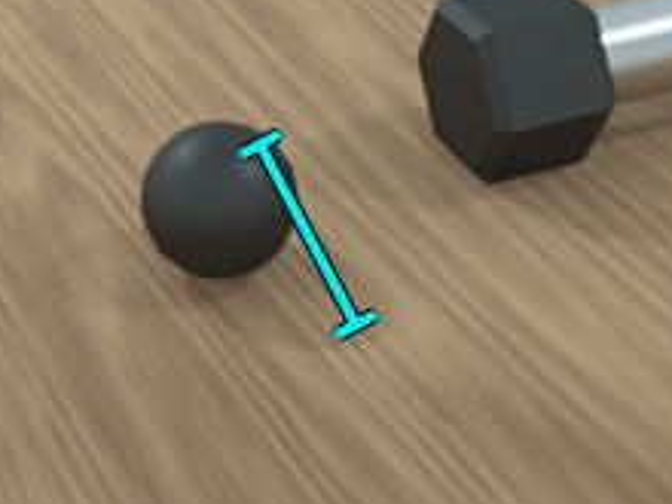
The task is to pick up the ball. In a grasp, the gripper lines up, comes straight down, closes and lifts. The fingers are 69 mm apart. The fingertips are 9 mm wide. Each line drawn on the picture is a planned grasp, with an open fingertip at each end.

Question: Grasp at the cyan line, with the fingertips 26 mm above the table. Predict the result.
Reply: A finger hits the ball on the way in.
